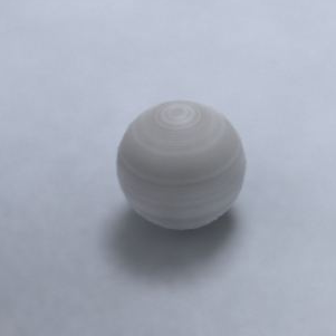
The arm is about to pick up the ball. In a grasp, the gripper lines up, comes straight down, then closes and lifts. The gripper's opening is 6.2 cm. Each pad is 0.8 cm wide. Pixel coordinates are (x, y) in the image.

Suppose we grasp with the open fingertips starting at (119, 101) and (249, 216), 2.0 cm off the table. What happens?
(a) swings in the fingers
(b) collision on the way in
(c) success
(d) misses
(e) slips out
c
